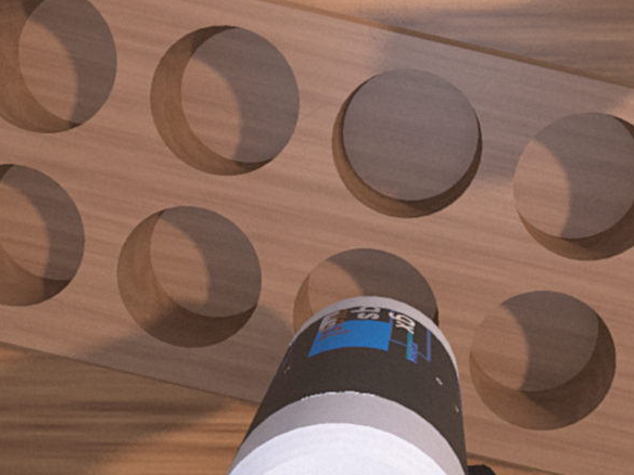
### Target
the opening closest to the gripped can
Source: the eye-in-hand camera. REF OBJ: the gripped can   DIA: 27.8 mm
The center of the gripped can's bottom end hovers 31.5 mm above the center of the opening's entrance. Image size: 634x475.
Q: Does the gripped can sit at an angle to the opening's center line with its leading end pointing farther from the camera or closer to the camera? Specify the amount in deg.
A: farther, 1.4°
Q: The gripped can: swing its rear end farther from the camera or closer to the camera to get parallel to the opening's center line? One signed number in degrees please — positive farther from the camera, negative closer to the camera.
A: 1.4
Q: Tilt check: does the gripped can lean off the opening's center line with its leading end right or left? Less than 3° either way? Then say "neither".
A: neither
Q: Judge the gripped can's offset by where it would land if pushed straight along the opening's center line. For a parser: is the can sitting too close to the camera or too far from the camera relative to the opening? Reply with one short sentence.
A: It is too close to the camera.
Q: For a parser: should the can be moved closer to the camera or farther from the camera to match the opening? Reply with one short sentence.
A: It should be moved farther from the camera.
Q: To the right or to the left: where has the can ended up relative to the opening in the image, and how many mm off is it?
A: To the right, 3.3 mm
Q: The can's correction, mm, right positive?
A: -3.3 mm
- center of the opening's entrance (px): [365, 319]
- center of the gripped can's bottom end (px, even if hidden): [370, 377]
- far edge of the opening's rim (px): [349, 387]
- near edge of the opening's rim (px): [382, 250]
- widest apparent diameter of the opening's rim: 146 px
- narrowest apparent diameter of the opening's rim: 139 px
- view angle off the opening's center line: 20.3°
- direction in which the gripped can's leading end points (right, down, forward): [0.02, -0.11, 0.99]
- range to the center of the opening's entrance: 16.2 cm
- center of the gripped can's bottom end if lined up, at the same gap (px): [347, 387]
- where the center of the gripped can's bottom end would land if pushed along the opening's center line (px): [384, 311]
